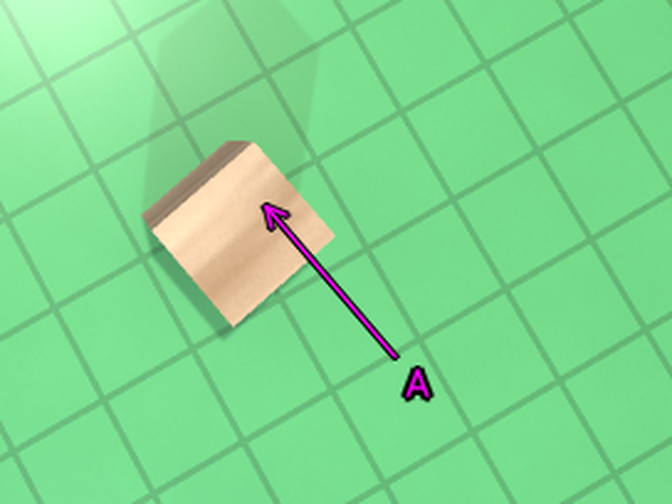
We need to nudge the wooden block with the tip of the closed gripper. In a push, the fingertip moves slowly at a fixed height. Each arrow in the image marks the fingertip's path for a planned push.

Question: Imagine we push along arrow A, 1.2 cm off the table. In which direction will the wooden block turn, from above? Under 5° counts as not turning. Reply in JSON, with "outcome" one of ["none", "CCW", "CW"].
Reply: {"outcome": "CCW"}
